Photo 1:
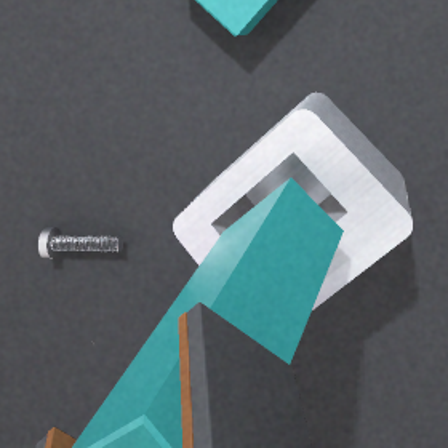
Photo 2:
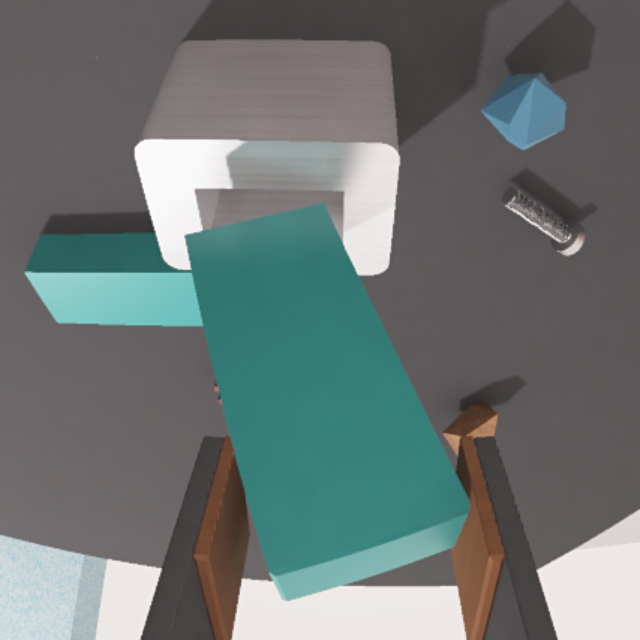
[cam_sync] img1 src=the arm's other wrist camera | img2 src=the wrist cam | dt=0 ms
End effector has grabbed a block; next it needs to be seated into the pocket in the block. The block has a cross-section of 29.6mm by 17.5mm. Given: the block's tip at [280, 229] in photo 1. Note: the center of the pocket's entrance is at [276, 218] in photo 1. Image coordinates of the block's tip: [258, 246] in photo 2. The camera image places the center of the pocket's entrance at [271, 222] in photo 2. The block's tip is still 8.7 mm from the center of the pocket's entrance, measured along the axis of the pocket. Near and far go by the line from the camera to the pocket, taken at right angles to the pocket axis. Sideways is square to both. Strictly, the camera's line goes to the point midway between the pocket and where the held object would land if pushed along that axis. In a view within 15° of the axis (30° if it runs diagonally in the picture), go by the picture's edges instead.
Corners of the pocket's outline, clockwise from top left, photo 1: [210, 224], [293, 151], [348, 212], [259, 283]
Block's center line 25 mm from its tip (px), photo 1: [244, 294]
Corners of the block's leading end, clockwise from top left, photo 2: [187, 234], [319, 204], [322, 257], [201, 286]
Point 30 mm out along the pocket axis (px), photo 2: [257, 334]
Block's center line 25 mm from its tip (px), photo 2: [288, 335]
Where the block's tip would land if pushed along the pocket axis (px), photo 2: [262, 217]
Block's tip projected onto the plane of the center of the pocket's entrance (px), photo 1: [285, 219]

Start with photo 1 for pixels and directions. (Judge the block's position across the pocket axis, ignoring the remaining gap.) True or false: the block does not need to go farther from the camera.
False

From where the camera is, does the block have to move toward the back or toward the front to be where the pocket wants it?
back

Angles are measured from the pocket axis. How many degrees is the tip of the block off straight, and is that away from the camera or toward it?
20°, toward the camera

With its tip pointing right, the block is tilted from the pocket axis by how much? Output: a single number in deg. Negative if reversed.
3

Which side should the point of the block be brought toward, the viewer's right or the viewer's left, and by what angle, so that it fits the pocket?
The viewer's left, 3°

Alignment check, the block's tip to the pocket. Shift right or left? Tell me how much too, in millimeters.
Left, 2 mm

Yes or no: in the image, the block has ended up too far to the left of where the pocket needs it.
No

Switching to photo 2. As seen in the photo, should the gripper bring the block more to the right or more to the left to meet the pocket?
It should bring it more to the right.

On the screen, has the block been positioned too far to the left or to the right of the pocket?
It has been positioned too far to the left.
